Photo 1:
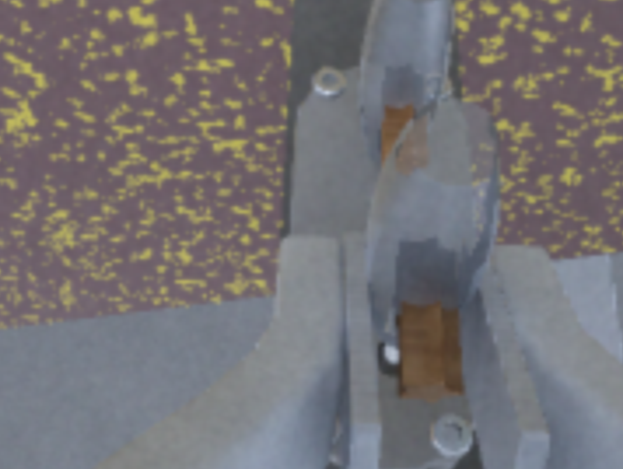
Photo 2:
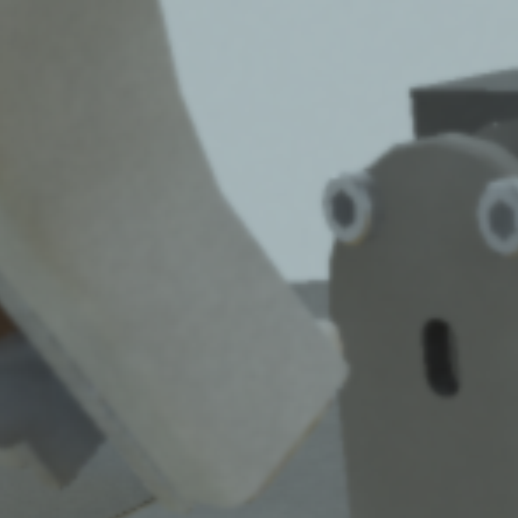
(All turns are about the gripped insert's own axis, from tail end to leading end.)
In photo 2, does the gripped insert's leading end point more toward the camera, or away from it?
Away
